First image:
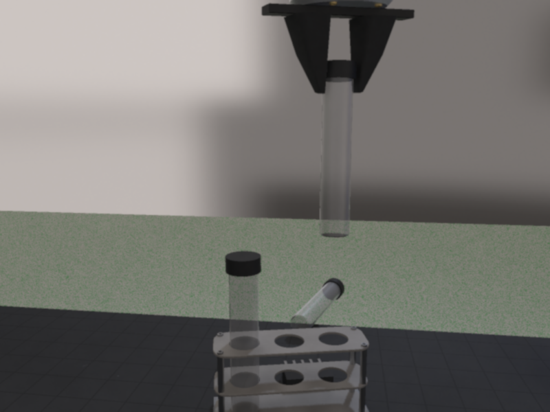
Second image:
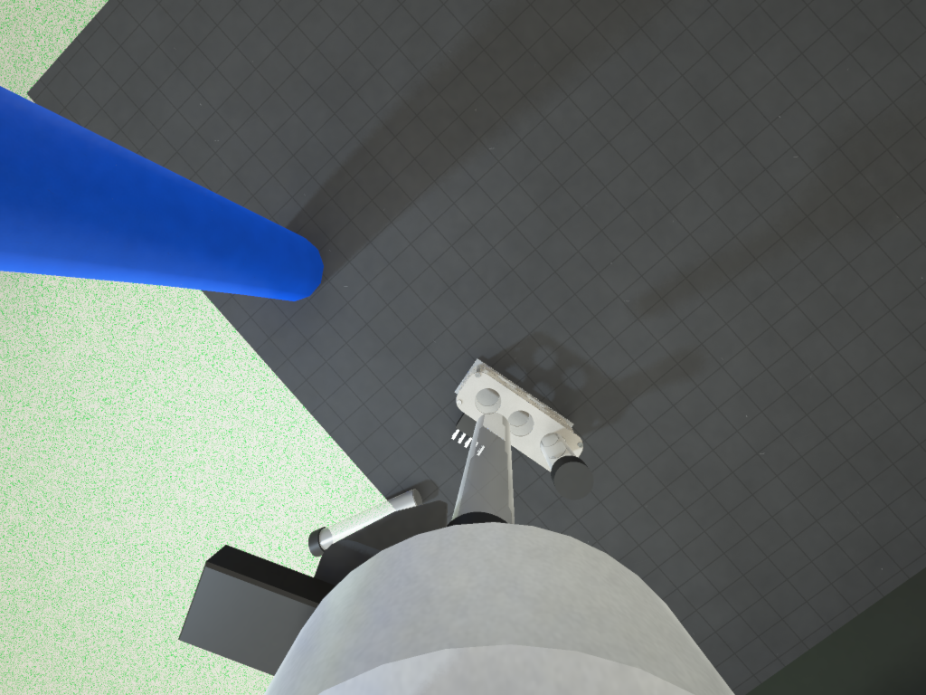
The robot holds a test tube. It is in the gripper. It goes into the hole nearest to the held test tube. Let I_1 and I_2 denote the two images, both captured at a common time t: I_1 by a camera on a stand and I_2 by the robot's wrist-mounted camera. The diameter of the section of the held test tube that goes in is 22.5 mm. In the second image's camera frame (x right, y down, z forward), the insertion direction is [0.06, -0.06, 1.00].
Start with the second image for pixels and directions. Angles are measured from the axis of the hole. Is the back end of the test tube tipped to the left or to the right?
left
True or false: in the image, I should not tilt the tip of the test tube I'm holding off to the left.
False
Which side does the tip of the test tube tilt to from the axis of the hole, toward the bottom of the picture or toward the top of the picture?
up
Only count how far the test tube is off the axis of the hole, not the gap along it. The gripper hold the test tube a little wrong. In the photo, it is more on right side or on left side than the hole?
Right side
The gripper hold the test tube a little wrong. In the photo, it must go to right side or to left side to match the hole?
Left side
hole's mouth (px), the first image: (333, 338)
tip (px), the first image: (334, 235)
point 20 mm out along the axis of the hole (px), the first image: (333, 314)
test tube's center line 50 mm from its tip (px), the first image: (335, 169)
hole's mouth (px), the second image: (487, 401)
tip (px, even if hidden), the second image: (492, 428)
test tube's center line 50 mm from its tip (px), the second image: (489, 461)
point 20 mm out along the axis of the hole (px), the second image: (488, 406)
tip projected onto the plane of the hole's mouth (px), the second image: (490, 400)
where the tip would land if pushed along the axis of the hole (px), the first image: (331, 339)
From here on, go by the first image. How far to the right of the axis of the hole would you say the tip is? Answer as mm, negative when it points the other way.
-1.1
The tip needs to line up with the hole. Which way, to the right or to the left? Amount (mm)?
right, 1.1 mm
